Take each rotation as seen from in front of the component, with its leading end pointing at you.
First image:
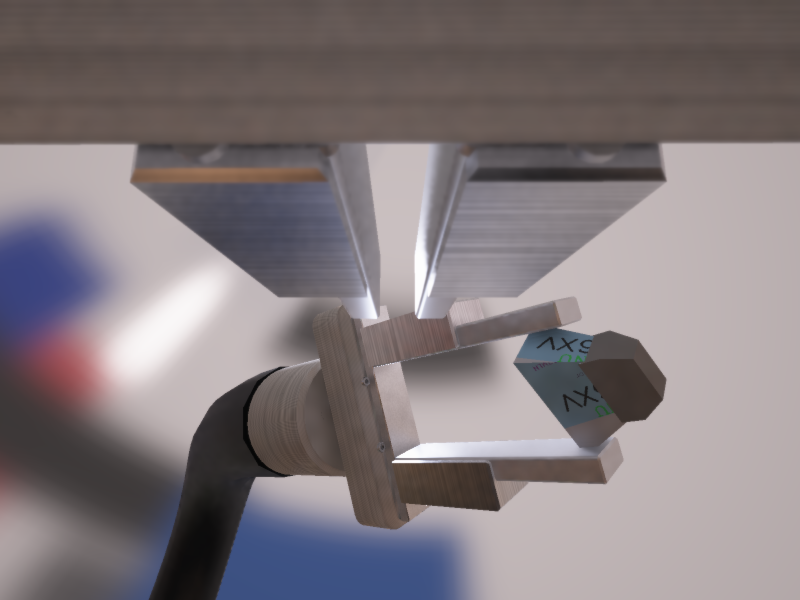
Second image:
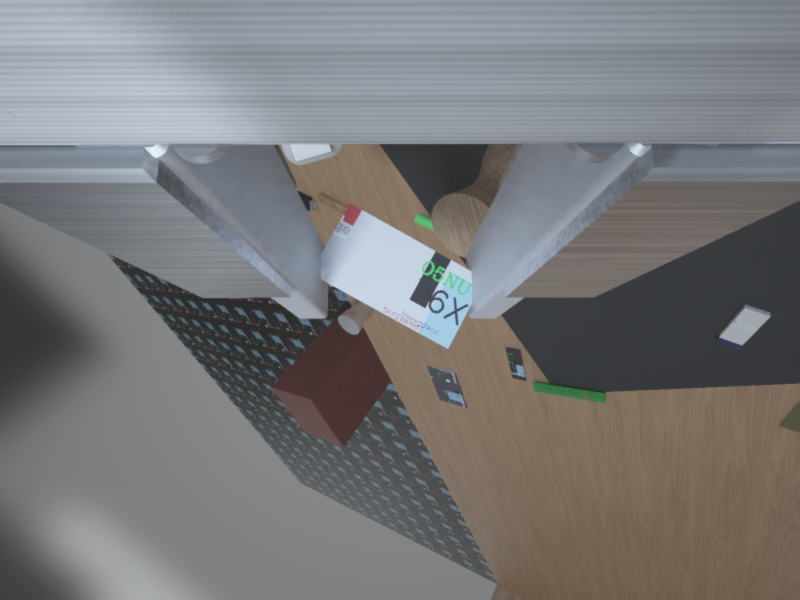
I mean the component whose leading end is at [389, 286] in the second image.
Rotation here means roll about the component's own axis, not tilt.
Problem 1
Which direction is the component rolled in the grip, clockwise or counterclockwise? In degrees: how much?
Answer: Counterclockwise, 28.6°
